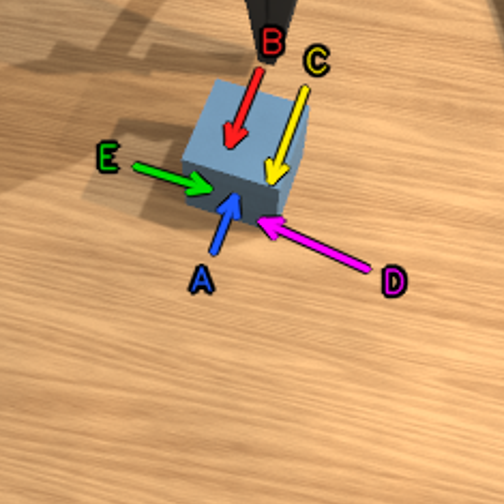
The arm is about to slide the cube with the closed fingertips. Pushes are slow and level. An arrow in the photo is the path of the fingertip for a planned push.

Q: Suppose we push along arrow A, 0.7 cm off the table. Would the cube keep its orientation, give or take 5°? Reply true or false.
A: true
